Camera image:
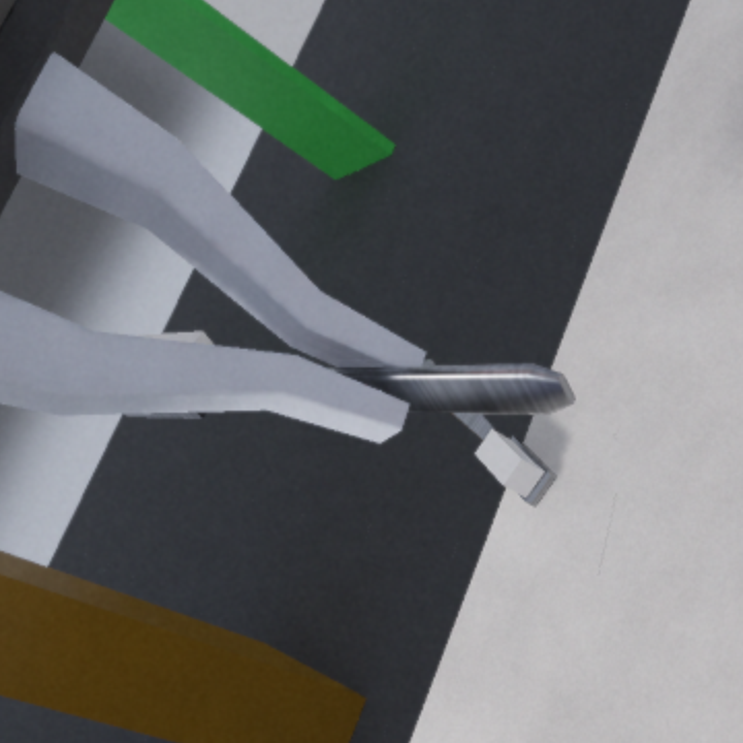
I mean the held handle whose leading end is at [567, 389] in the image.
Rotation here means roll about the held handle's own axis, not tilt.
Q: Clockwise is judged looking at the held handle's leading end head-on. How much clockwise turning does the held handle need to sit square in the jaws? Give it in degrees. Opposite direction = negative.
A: -17
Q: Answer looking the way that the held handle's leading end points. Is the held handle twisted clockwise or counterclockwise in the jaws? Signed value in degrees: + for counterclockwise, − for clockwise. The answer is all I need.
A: 17
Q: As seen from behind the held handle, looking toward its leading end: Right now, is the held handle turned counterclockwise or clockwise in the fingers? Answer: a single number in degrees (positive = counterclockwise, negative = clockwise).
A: 17
